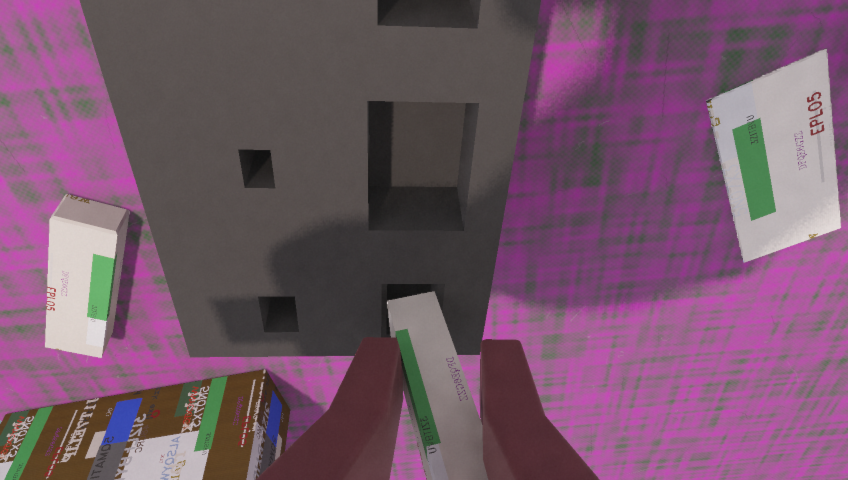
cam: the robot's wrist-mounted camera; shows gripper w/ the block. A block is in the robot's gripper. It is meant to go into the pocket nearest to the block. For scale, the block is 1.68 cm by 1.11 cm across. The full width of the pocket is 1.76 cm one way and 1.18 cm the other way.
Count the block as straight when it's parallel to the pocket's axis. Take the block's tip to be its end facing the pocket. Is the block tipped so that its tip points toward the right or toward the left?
Its tip points toward the left.
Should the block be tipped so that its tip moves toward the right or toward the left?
Its tip should move toward the right.
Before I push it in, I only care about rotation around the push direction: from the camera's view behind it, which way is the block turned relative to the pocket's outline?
Counterclockwise
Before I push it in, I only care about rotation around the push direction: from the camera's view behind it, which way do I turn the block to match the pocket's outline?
Clockwise
